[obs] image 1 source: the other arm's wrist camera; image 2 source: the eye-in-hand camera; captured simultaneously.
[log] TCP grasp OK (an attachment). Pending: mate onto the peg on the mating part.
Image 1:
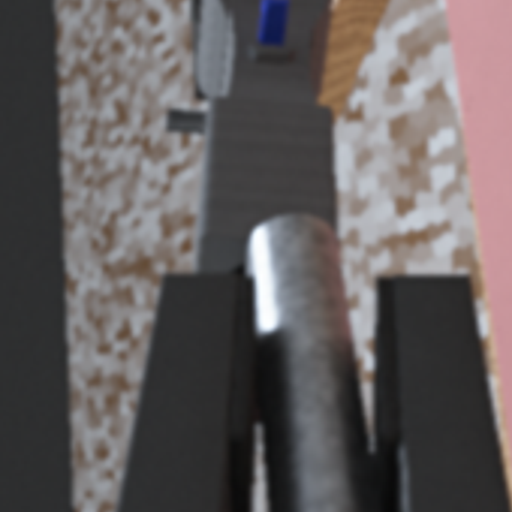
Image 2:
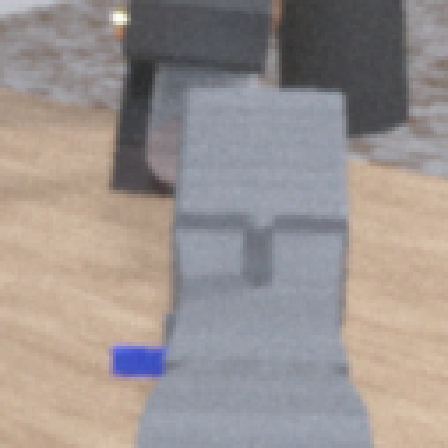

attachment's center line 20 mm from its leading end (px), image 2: (259, 263)

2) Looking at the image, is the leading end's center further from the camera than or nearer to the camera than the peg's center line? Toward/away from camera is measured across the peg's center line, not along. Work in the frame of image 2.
nearer

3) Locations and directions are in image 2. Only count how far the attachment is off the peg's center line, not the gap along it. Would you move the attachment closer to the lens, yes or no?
No
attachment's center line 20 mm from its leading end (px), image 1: (264, 172)

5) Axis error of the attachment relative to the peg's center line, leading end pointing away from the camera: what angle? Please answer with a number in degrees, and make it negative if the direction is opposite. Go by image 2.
-4

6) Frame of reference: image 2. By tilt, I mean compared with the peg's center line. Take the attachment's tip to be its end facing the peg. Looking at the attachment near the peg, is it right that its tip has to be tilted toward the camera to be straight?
No
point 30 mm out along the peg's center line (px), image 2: (187, 323)

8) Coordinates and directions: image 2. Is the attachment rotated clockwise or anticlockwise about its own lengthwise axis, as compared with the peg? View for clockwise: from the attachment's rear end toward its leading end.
anticlockwise

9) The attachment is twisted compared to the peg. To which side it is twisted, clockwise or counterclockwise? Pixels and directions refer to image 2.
Counterclockwise
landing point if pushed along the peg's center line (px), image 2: (262, 136)
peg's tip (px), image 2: (200, 153)
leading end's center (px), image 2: (262, 142)
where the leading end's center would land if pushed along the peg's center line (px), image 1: (262, 319)
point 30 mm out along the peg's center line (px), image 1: (270, 73)

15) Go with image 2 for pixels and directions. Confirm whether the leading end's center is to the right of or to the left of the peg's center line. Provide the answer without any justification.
right

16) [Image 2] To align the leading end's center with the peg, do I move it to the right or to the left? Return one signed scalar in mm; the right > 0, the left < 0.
-6.2
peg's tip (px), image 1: (293, 264)
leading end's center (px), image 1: (261, 309)
